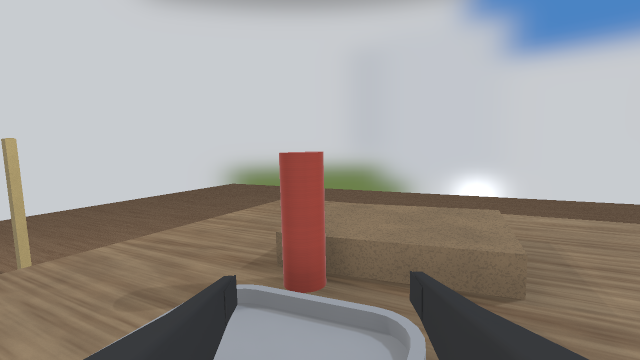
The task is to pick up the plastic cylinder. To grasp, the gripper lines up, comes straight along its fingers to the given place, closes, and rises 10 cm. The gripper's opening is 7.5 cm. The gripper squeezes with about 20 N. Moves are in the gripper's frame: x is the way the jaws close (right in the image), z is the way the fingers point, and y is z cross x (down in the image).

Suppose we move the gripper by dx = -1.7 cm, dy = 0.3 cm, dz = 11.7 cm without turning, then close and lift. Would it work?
No

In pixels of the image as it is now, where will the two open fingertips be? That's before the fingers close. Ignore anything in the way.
(252, 228) and (347, 226)

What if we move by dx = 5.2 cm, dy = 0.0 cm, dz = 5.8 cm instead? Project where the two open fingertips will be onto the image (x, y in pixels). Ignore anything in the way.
(345, 245) and (468, 242)

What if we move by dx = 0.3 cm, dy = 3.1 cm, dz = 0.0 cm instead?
(247, 356) and (416, 352)
